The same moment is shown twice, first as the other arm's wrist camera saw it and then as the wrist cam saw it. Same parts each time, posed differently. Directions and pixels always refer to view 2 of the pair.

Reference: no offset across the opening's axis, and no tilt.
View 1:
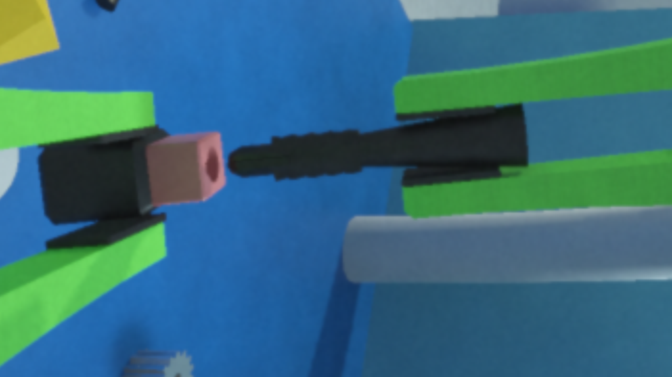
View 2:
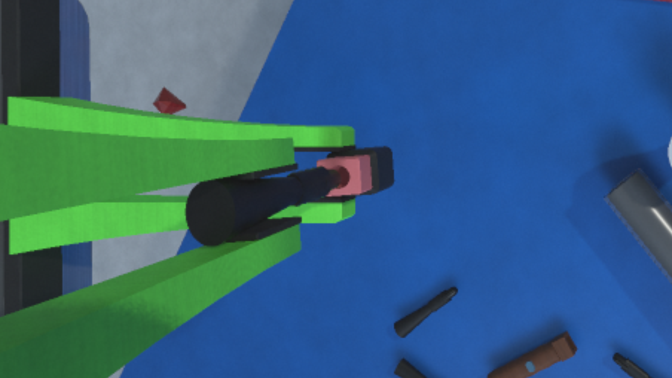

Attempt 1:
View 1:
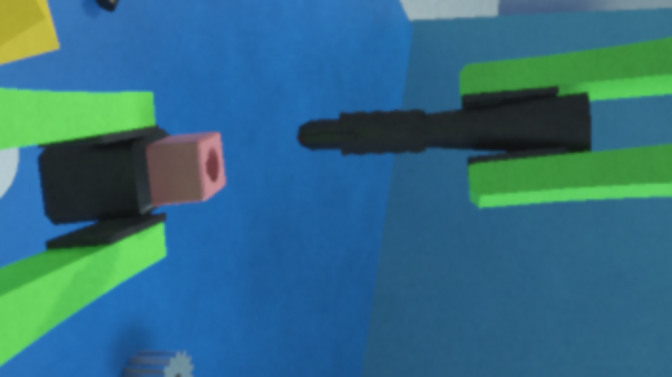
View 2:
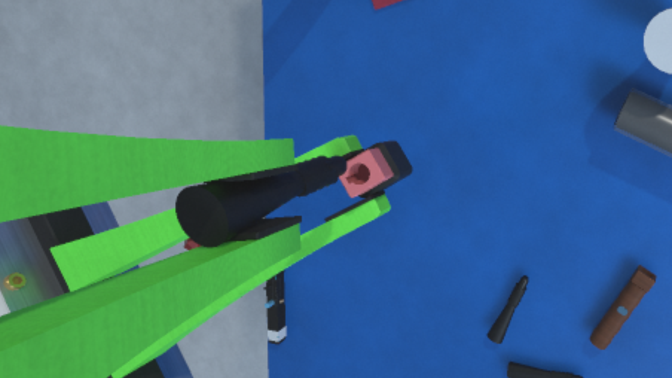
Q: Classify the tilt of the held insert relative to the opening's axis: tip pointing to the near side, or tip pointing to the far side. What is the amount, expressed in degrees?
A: Near side, 5.1 degrees
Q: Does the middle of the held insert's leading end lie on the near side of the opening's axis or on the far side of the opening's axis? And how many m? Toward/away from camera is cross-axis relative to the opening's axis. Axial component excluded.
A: Near side, 0.0016 m
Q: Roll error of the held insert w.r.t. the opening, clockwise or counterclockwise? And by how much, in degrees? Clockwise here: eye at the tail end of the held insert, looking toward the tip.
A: Counterclockwise, 1.4 degrees

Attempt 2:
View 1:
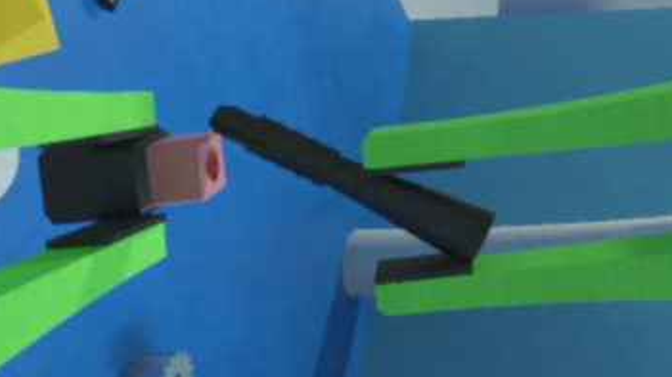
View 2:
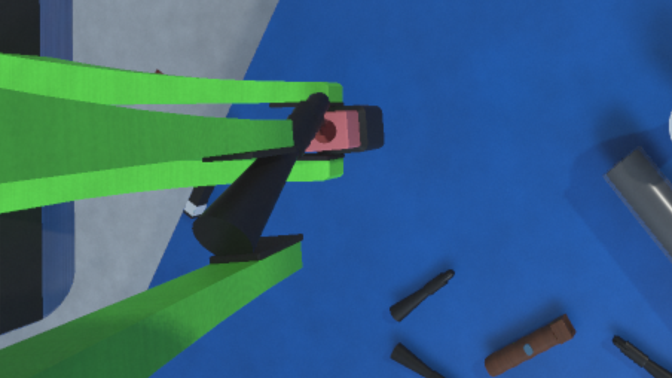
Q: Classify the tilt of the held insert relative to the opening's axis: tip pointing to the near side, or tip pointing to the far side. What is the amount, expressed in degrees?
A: Far side, 1.6 degrees
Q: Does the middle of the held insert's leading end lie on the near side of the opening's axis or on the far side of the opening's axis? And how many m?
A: Far side, 0.0001 m
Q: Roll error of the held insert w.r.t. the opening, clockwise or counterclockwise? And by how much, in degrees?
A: Counterclockwise, 23.4 degrees
